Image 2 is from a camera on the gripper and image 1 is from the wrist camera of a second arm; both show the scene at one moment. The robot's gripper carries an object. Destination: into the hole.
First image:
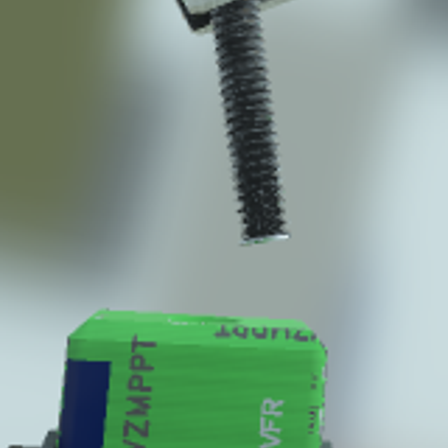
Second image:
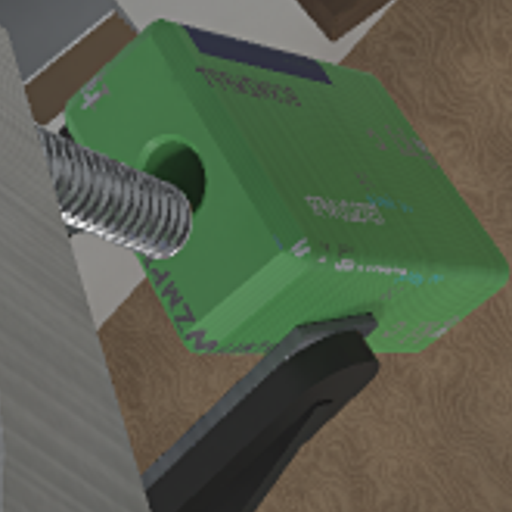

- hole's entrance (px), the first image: (204,319)
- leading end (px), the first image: (265,242)
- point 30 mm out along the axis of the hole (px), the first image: (222,105)
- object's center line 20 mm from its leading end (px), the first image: (247,105)
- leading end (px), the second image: (165,222)
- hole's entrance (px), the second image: (170,179)
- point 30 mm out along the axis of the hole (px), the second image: (14,158)
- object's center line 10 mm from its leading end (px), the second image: (107,198)
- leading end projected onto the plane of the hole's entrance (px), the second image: (218,228)
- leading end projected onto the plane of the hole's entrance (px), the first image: (260,321)
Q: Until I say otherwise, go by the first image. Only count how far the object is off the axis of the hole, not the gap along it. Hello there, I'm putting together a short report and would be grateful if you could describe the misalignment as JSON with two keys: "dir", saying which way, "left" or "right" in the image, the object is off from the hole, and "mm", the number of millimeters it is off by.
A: {"dir": "right", "mm": 7.8}
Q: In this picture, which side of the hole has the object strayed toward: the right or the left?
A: It has strayed toward the right.
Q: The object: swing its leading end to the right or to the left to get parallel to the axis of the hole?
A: left
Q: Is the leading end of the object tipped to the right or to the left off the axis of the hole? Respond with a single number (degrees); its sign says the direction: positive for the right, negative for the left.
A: 12
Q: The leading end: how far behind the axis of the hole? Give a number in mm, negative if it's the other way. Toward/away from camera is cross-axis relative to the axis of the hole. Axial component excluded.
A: 2.5
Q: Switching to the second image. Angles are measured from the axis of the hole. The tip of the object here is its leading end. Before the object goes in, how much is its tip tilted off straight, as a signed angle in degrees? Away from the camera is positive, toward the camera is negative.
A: -6°
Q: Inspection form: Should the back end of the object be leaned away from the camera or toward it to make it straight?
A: The back end should be leaned 6° toward the camera.
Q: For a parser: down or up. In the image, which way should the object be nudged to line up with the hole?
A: up
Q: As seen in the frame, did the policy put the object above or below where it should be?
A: Below
